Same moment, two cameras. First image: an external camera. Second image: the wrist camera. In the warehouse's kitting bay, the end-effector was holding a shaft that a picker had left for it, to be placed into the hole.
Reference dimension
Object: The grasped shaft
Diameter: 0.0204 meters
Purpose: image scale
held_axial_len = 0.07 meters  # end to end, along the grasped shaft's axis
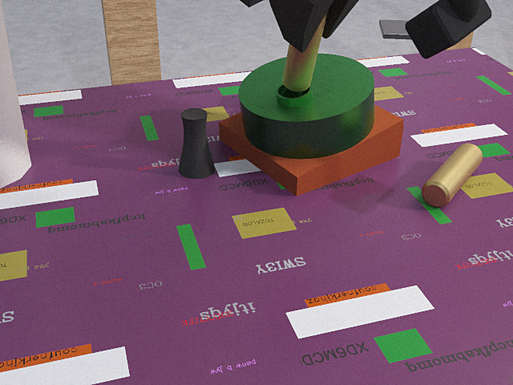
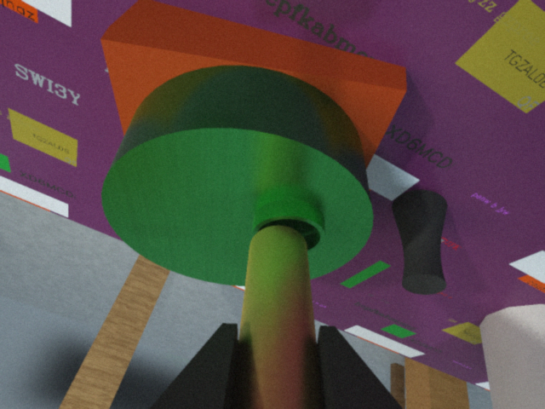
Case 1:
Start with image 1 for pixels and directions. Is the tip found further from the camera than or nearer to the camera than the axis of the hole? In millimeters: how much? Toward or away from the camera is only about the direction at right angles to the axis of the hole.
Further, 3.1 mm
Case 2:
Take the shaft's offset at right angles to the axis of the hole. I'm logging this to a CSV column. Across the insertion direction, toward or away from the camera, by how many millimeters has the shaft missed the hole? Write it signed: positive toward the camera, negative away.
-3.1
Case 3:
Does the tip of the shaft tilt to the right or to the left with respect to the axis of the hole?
Left
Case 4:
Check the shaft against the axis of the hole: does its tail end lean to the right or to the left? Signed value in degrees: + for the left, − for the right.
-13
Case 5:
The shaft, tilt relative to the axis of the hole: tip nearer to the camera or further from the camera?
Further
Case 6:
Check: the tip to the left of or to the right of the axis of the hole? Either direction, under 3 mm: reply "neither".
neither
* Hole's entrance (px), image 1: [293, 89]
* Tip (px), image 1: [295, 83]
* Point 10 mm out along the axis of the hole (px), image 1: [292, 77]
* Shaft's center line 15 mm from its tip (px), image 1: [299, 68]
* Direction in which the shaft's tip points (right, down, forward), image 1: [-0.11, 0.58, 0.81]
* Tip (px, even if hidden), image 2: [278, 245]
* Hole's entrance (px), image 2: [288, 237]
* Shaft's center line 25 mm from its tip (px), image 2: [277, 297]
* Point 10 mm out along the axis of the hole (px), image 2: [288, 261]
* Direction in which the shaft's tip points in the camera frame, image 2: [0.00, -0.53, 0.85]
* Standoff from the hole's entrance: 3.0 mm
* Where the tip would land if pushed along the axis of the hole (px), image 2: [278, 238]
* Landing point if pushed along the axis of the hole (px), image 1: [296, 87]
